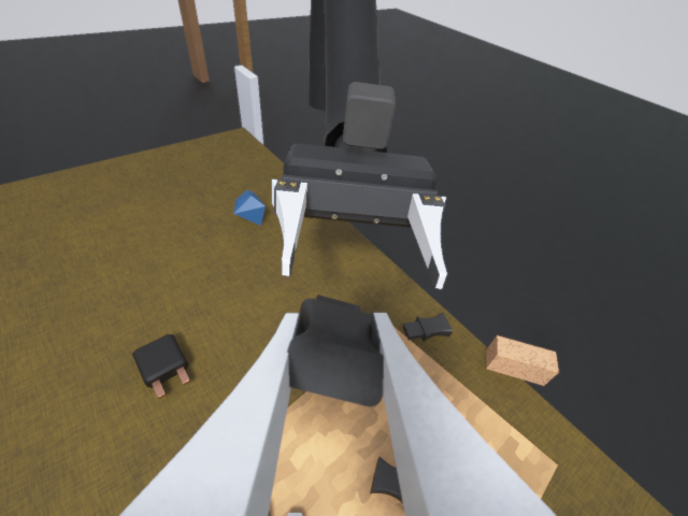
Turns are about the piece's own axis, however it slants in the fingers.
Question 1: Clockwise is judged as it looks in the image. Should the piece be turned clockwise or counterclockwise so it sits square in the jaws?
Counterclockwise

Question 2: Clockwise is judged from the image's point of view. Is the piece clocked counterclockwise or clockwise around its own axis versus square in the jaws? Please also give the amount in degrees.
16 degrees clockwise
